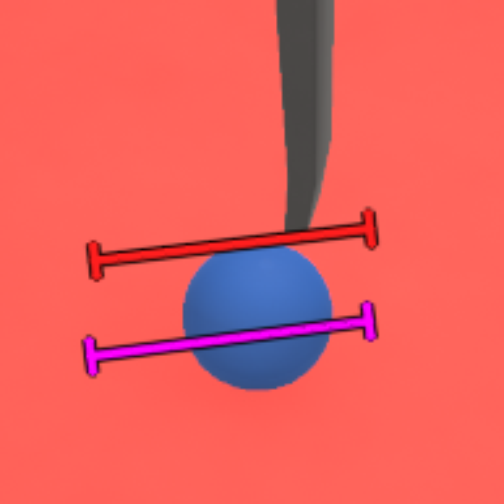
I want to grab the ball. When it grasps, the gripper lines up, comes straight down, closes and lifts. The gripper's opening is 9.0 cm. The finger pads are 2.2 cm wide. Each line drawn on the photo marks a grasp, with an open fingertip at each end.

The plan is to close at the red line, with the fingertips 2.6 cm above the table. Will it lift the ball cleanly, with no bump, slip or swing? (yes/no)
no
